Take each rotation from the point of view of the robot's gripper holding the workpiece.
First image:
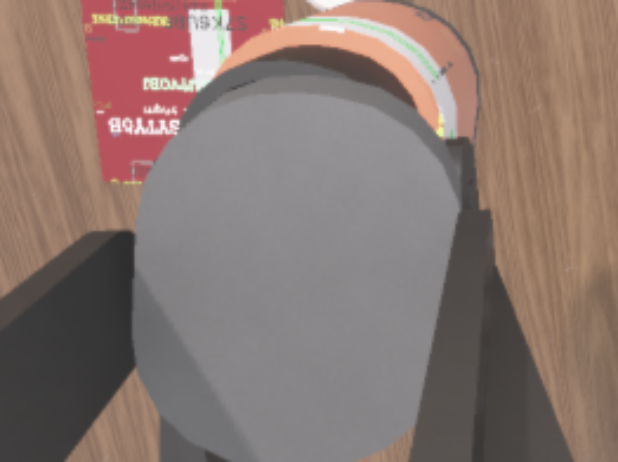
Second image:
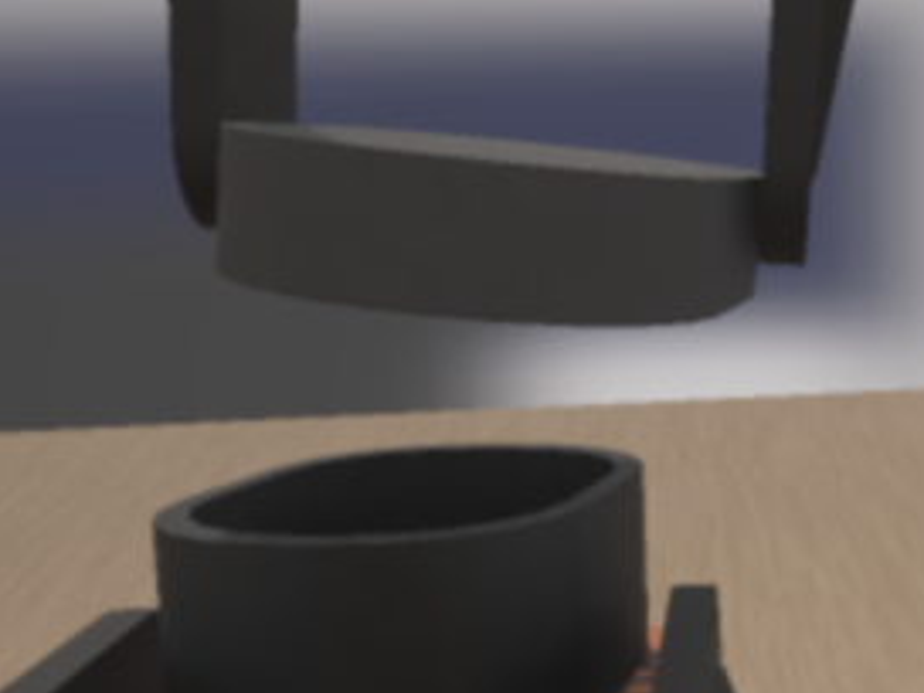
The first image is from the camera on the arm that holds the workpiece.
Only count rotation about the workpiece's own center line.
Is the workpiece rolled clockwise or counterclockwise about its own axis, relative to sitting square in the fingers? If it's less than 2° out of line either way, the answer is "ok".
clockwise
